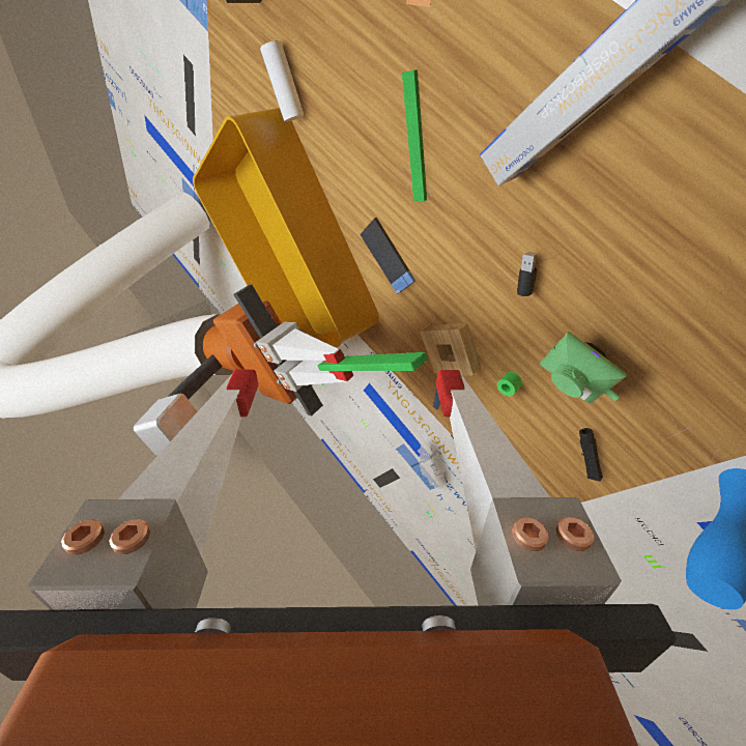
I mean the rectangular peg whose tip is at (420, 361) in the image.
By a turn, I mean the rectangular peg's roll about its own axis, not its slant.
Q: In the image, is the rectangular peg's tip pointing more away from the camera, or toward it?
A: Toward
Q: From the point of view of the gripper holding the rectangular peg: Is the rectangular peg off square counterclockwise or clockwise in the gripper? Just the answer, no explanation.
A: Counterclockwise
